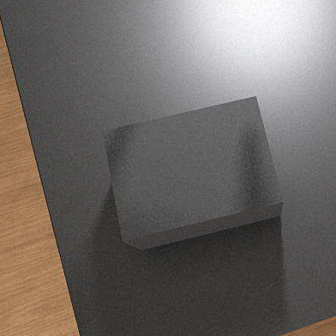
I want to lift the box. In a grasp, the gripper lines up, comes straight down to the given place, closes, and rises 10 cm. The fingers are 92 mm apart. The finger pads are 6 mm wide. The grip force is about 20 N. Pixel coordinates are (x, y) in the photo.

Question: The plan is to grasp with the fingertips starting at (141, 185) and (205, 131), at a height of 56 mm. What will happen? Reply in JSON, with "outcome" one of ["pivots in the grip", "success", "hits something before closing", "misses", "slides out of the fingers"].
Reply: {"outcome": "hits something before closing"}
